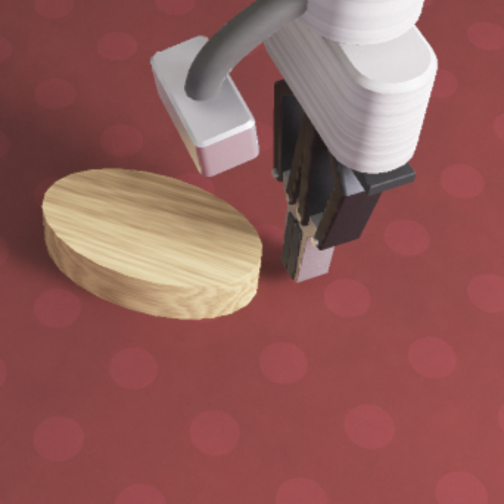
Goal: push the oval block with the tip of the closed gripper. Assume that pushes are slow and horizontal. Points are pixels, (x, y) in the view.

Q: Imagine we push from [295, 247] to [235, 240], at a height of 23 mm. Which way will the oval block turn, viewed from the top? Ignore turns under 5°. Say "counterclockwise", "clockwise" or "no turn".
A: no turn
